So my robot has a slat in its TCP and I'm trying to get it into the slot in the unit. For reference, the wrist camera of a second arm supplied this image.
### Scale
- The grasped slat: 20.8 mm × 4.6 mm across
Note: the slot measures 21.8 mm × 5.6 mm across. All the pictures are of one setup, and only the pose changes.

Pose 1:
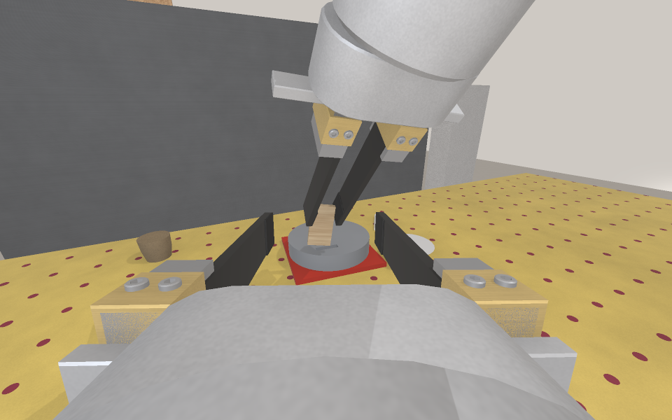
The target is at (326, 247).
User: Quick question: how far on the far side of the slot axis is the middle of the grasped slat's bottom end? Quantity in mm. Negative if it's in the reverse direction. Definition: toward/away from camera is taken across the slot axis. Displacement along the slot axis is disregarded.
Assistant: -9
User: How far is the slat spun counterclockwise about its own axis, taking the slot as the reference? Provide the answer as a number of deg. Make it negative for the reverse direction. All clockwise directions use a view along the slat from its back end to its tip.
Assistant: -9.8
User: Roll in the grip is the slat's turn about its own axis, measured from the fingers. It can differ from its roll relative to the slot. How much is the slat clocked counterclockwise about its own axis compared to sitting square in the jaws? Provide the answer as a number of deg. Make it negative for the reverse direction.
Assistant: -9.8
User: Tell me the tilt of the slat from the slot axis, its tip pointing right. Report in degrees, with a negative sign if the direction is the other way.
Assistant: -8.1

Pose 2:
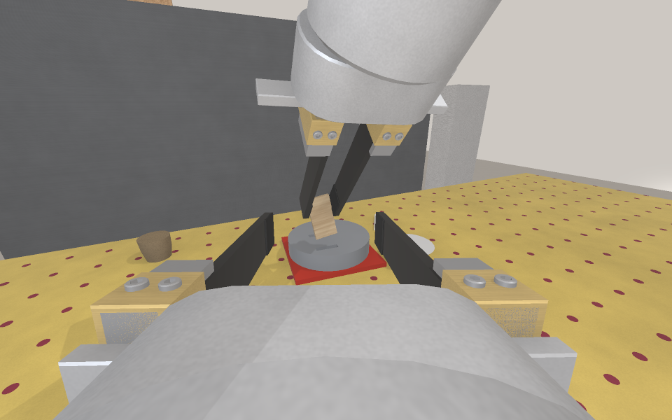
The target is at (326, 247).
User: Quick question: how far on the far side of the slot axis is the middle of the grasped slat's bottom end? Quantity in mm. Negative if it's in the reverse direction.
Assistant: 0
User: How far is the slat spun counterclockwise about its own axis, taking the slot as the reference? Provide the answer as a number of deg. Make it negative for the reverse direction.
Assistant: 0.0
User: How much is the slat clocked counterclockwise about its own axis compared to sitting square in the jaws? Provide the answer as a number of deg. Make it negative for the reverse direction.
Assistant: -1.0
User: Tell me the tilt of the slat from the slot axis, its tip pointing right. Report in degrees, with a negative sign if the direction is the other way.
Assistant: 11.0

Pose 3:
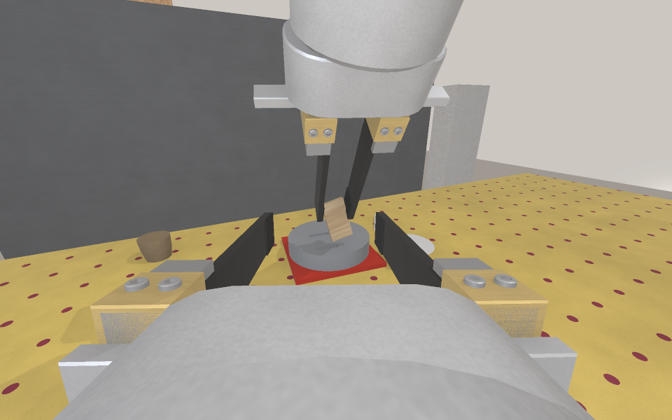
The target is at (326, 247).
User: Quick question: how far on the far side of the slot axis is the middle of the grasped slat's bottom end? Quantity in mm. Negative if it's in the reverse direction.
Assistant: 4
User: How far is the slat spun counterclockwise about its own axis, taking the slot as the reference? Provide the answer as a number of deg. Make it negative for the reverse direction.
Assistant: -1.4
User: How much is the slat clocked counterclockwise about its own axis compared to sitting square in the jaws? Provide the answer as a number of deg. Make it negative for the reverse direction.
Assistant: 6.5
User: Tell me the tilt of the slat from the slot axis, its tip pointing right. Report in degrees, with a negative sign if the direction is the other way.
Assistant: 14.1

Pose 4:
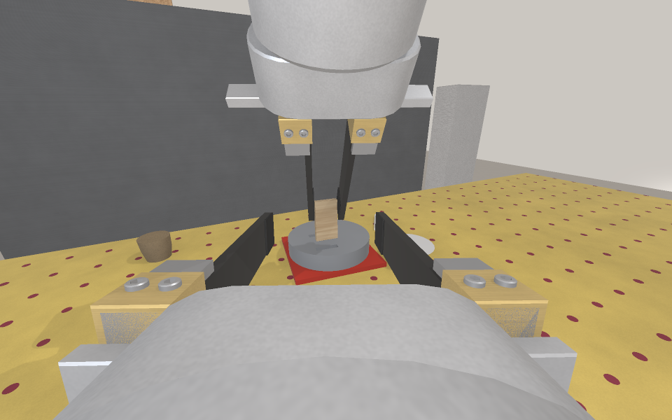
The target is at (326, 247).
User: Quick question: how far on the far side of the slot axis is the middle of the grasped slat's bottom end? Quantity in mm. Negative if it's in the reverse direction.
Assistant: 0
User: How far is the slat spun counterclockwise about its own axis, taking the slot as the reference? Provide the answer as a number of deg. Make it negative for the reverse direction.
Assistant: 0.0
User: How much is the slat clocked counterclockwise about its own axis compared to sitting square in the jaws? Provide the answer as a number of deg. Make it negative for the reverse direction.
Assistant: 13.4
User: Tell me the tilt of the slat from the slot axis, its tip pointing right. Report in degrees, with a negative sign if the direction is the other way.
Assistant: 0.0

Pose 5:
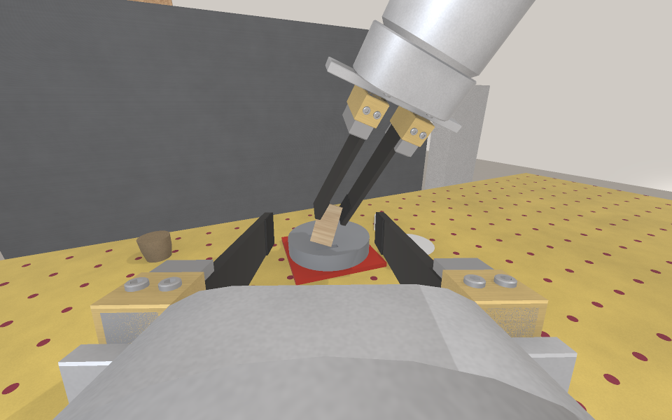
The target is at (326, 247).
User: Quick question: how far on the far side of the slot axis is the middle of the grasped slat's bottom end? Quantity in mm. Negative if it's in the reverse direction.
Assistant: -1
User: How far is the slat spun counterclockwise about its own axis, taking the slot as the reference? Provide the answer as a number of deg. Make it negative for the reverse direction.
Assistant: -22.1
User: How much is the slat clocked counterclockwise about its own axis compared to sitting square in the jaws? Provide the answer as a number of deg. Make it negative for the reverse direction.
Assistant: -22.3
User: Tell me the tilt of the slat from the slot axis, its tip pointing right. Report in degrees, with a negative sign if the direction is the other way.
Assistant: -17.6

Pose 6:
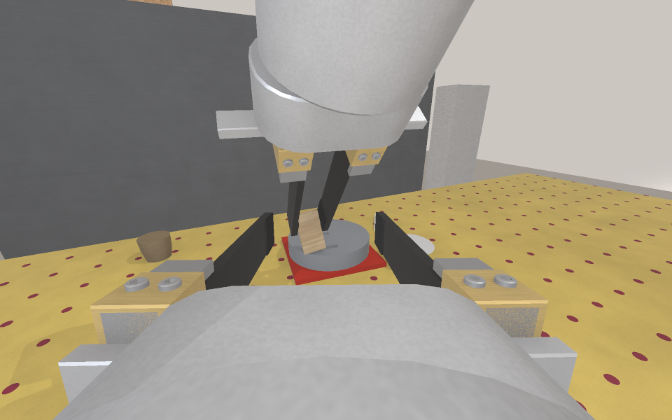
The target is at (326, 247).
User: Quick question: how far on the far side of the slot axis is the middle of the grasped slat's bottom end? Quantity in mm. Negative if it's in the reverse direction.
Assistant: -9
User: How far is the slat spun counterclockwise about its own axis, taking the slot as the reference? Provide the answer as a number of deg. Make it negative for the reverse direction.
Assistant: -1.5
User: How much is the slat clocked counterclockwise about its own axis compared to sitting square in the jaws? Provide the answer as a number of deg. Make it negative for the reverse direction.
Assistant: -1.7
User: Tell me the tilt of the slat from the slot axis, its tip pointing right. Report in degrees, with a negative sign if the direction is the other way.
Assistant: 10.0

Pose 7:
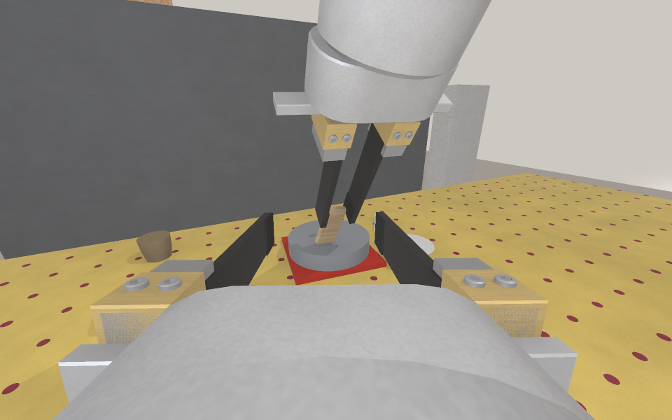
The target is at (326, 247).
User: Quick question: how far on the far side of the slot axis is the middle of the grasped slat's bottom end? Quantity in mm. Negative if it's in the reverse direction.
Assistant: 4
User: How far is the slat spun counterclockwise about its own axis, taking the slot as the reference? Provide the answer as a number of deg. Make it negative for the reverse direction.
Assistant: 17.7
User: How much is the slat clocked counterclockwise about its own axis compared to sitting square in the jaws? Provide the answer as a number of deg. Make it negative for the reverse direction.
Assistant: 16.3
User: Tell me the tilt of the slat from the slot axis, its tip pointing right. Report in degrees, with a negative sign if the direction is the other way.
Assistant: -19.0

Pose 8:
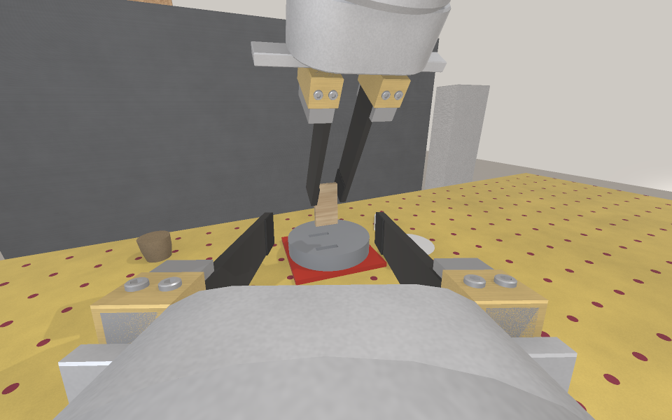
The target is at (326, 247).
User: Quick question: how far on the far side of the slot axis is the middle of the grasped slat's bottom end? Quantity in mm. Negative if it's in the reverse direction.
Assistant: 0
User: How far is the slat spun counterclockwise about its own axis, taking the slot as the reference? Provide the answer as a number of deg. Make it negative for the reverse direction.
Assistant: 0.0
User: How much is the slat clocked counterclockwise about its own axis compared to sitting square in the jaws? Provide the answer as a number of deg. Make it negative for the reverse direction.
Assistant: 0.0
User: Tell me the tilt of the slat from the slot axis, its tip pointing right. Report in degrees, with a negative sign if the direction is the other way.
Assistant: 0.0
